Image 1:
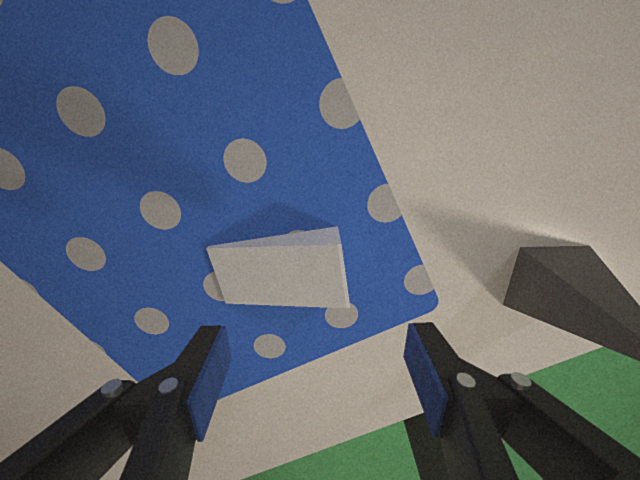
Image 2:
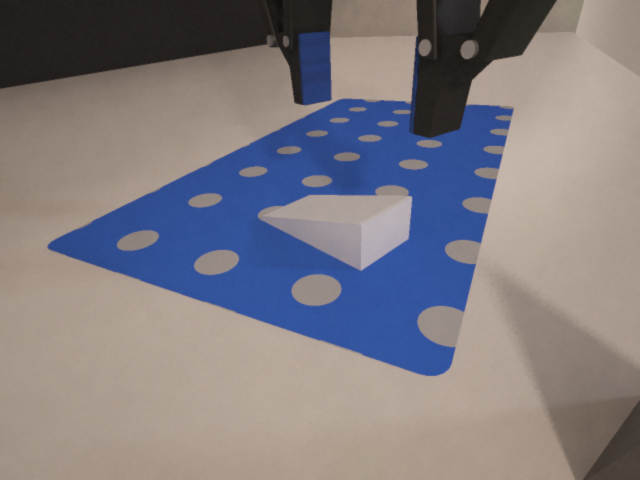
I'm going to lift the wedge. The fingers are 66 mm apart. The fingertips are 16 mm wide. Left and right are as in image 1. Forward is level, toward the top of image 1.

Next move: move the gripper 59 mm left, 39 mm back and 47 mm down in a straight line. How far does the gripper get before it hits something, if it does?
All the way
